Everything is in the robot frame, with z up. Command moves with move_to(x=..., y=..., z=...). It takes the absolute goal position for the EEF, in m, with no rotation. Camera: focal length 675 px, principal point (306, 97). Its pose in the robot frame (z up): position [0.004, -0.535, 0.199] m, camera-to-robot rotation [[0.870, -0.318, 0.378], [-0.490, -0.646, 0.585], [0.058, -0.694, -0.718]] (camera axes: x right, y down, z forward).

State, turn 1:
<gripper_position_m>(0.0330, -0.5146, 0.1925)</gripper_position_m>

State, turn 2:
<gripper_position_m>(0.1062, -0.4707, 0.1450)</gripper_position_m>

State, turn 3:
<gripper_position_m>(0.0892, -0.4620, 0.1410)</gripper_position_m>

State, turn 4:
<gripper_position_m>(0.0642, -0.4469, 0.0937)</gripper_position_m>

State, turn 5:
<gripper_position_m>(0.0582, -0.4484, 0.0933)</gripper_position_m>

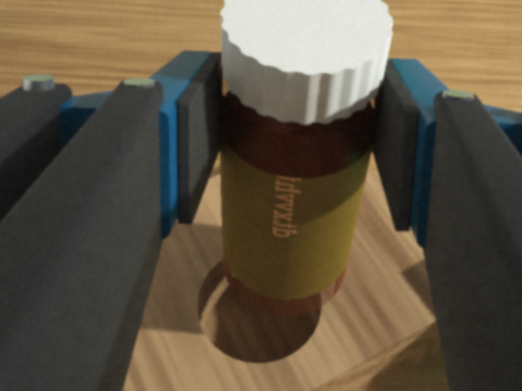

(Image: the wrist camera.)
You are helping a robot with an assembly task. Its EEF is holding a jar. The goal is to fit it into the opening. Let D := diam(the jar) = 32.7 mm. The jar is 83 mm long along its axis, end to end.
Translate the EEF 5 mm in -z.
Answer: move_to(x=0.0582, y=-0.4484, z=0.0883)

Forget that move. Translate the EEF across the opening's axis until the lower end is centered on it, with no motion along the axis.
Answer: move_to(x=0.0501, y=-0.4501, z=0.0933)

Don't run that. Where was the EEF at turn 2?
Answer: (0.1062, -0.4707, 0.1450)
